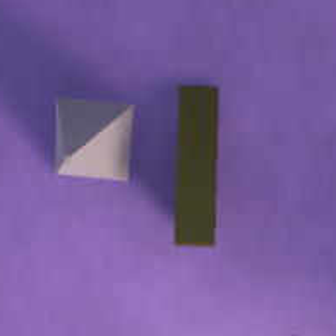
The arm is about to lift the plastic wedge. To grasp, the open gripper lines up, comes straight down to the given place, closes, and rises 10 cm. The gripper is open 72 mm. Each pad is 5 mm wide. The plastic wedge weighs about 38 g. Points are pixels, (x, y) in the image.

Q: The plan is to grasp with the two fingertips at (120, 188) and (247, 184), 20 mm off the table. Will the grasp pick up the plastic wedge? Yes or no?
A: Yes
